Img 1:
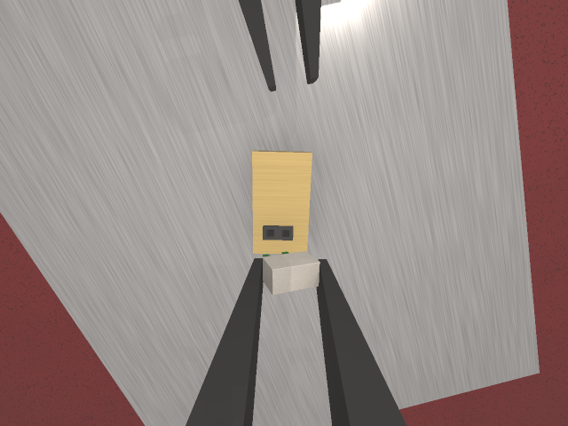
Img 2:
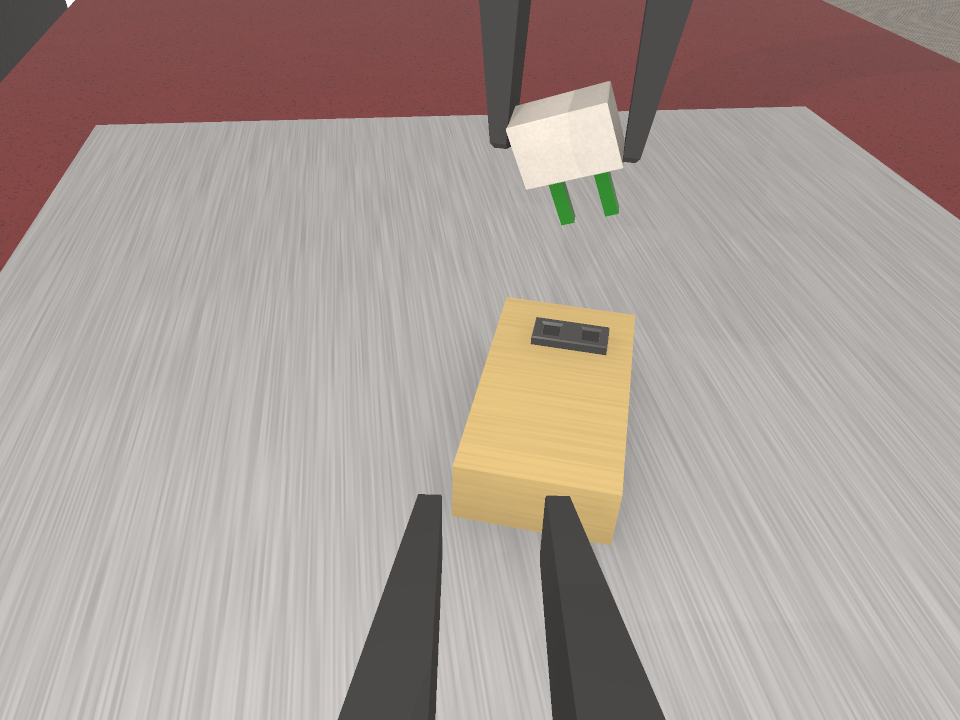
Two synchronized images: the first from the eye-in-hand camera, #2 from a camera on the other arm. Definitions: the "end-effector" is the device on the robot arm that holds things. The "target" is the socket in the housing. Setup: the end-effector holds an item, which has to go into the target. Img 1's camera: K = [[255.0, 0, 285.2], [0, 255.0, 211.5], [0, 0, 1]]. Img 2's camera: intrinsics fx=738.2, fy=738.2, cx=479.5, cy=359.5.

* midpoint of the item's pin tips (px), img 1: x=275, y=255
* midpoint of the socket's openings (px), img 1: x=278, y=233
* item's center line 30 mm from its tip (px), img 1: x=295, y=276
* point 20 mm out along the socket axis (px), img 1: x=277, y=244
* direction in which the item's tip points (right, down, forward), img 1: [-0.37, -0.18, 0.91]
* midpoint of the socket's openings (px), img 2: x=571, y=331
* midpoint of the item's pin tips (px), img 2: x=590, y=216
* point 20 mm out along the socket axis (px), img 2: x=578, y=275
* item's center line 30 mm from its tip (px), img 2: x=560, y=112
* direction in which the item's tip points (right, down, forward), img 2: [0.33, 0.73, 0.60]
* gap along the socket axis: 39 mm
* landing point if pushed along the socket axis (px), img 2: x=573, y=333
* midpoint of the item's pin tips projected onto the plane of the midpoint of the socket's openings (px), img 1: x=276, y=232
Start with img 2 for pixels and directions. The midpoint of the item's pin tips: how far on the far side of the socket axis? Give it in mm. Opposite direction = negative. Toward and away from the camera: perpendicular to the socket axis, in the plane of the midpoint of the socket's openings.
-1
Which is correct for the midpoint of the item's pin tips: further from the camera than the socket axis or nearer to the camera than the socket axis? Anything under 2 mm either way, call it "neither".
neither
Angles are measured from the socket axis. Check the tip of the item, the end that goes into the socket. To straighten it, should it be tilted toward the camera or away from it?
Toward the camera
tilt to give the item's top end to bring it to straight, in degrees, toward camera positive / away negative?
-4.4°
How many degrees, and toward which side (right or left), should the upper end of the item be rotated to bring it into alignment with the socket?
20.7° to the right
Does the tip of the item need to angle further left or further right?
Further left
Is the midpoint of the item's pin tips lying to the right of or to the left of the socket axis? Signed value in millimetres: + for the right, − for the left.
1
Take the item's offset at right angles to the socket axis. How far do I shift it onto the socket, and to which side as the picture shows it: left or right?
1 mm to the left
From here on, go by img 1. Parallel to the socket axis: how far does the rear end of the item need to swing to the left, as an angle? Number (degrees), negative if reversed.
20.4
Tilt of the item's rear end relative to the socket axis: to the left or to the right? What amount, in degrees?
right, 20.4 degrees
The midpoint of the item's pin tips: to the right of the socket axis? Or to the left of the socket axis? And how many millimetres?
left, 1 mm
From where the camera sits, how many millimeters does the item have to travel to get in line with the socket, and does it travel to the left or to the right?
1 mm, to the right
